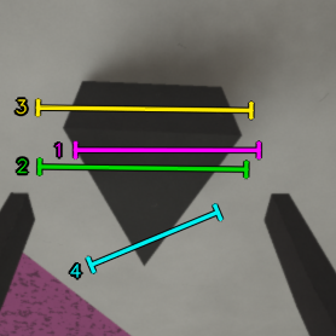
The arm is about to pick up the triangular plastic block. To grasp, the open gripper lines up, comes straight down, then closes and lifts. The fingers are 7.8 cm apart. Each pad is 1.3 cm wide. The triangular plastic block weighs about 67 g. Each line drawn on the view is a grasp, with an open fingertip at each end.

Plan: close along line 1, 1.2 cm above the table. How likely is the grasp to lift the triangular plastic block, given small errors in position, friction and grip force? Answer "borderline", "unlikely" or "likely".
likely
